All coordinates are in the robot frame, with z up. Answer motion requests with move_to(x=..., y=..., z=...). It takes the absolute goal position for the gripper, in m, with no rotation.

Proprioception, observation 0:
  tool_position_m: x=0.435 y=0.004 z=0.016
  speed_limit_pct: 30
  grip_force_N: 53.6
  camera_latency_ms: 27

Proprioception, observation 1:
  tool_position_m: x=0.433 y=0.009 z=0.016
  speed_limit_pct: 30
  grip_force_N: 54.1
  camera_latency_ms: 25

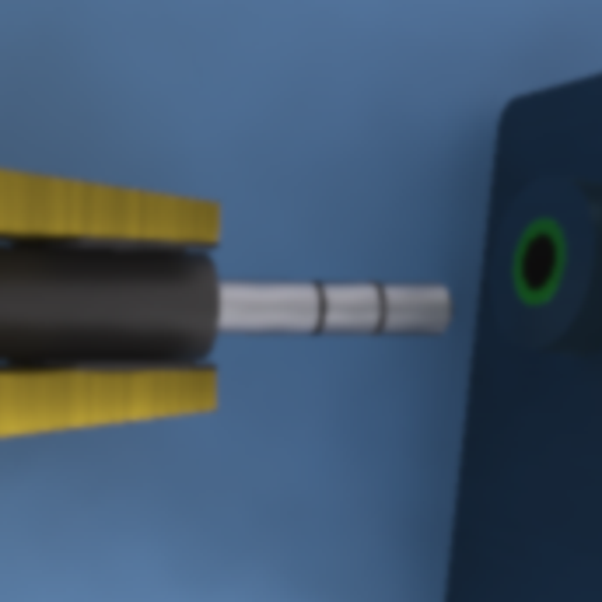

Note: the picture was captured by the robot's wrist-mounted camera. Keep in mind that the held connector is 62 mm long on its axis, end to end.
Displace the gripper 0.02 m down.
move_to(x=0.433, y=0.009, z=-0.004)
